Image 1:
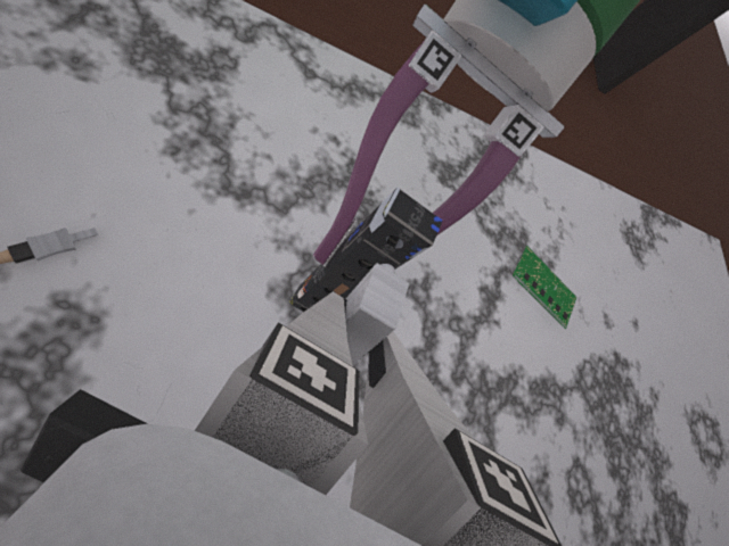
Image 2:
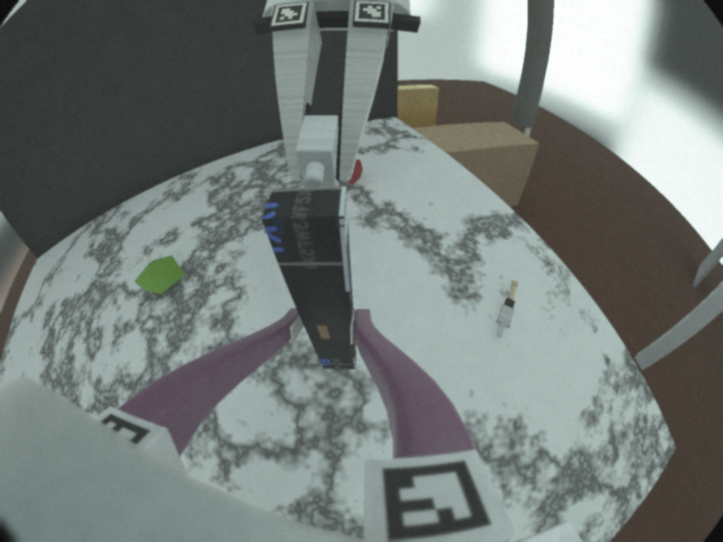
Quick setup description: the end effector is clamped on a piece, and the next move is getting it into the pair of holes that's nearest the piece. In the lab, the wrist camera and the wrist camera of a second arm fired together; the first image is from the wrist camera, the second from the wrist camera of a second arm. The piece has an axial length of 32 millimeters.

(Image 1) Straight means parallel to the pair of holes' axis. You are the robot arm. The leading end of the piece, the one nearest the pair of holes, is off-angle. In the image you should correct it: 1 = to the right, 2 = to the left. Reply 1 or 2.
1
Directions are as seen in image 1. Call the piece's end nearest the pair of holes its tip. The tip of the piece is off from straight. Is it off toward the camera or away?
away
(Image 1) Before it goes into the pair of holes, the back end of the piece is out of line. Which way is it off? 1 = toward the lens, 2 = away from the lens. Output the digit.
1
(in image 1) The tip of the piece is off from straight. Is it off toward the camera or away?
away
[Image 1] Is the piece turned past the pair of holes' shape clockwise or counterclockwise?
counterclockwise
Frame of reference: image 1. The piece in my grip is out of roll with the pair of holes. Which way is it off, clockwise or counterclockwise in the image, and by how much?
Counterclockwise, by 4°.
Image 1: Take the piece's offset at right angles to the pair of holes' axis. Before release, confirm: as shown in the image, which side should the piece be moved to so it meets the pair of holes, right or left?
Left
